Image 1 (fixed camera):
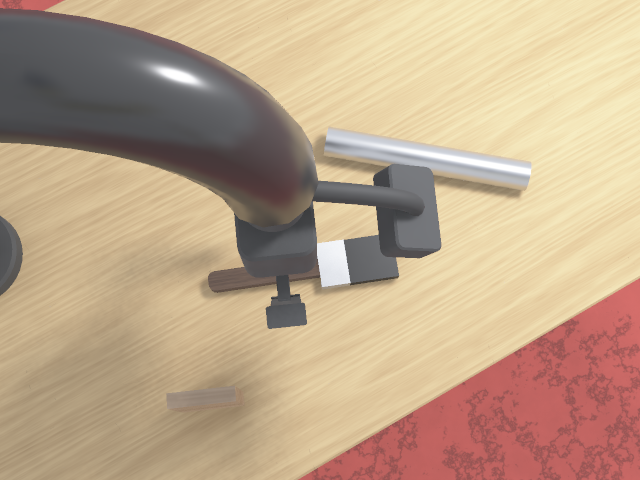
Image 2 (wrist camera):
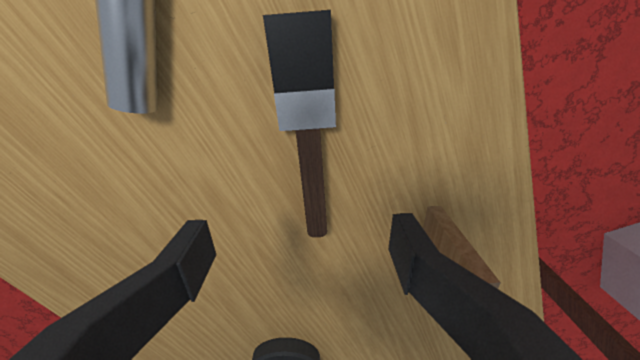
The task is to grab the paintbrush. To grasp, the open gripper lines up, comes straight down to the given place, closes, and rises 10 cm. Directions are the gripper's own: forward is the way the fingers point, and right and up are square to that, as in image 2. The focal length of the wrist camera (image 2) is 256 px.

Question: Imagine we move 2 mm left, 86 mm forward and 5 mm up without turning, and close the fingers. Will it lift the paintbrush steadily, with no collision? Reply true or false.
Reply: true

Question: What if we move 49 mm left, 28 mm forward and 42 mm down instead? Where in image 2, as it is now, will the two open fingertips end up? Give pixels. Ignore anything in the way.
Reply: [168, 260] and [301, 256]

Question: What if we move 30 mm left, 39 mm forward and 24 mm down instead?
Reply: [197, 227] and [328, 223]

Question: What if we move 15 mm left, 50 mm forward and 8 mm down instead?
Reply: [218, 199] and [348, 195]

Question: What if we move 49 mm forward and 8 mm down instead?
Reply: [240, 199] and [370, 194]

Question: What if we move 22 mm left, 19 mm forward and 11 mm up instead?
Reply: [180, 200] and [344, 195]

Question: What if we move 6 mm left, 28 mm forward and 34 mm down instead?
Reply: [229, 249] and [364, 245]

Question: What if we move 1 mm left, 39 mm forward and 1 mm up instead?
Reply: [232, 196] and [373, 191]

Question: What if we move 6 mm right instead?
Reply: [223, 237] and [401, 231]
